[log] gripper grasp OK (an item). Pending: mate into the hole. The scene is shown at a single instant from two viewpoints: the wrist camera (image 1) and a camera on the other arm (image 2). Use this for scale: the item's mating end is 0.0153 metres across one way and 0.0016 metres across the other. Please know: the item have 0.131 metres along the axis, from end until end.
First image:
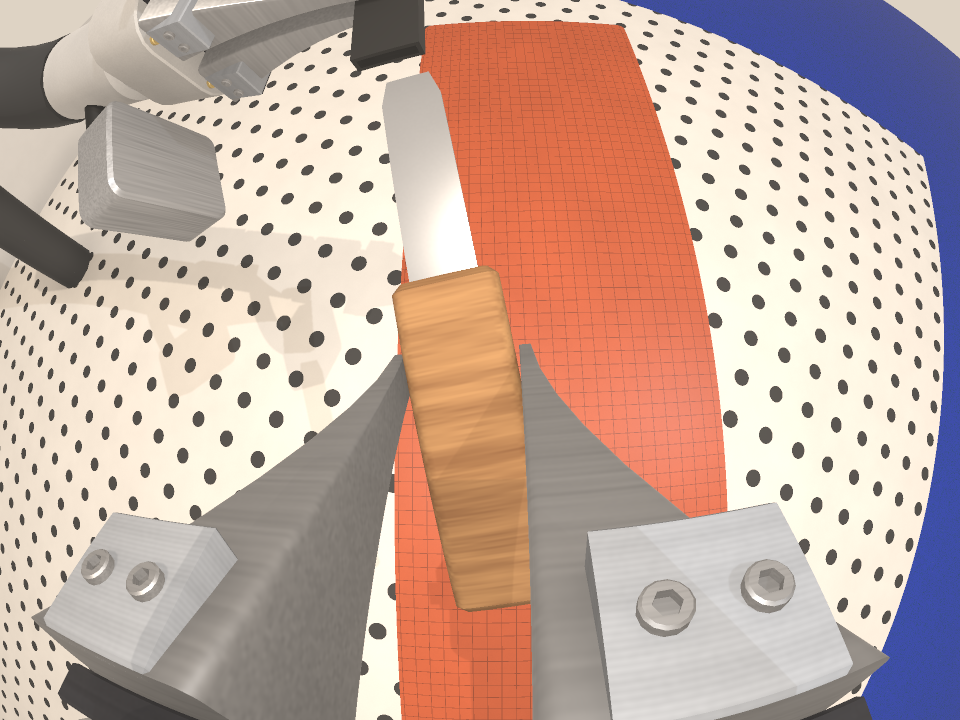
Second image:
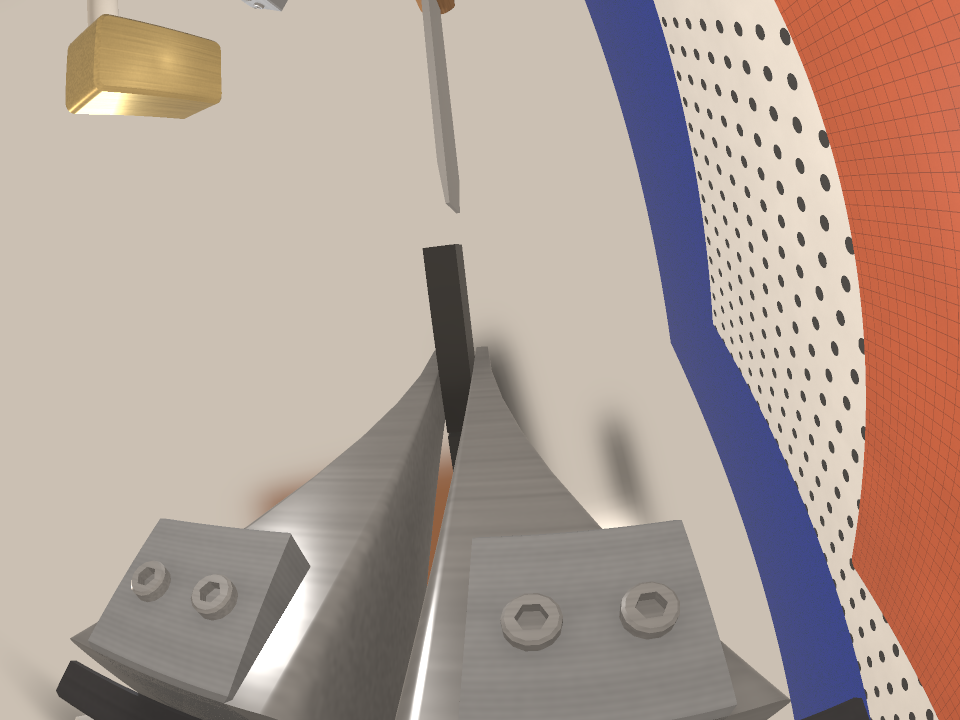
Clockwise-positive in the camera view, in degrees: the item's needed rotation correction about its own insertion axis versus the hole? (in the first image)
-6°

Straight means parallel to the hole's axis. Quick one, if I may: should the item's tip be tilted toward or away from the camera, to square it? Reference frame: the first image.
Toward

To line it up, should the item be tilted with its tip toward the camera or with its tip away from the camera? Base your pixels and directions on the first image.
Tilt it 3° with its tip toward the camera.

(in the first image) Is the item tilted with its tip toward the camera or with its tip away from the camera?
It's tilted 3° with its tip away from the camera.

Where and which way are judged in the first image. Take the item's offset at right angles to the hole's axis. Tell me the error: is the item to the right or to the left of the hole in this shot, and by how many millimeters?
To the right, 5.3 millimeters

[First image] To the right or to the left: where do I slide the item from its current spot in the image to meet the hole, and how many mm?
To the left, 5.3 mm

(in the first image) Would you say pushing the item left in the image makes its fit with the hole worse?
No

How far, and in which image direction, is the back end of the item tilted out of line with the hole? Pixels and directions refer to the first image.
6° to the right
